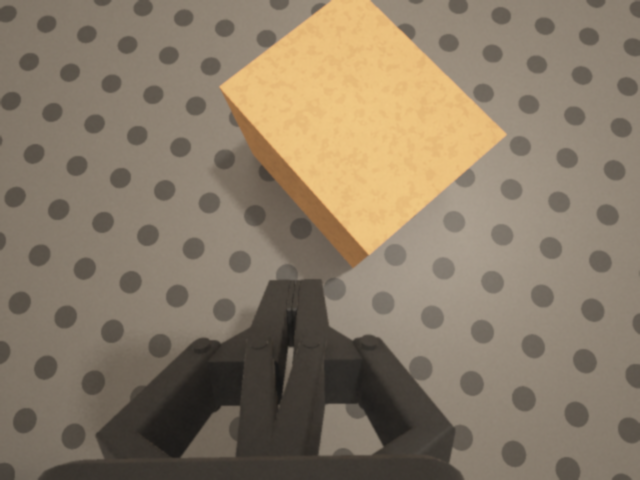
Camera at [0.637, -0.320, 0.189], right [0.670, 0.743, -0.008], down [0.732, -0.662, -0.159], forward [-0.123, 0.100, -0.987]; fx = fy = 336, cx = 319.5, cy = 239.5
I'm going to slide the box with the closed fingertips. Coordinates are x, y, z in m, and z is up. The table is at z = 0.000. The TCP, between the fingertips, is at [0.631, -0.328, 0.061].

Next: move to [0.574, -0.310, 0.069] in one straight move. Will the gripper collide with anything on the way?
No

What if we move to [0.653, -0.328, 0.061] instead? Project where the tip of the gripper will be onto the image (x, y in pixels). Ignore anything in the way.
[335, 343]

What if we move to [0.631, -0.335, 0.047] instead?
[286, 307]

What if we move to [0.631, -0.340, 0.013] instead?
[286, 311]

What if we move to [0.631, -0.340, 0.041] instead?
[279, 315]

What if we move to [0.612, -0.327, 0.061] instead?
[266, 258]
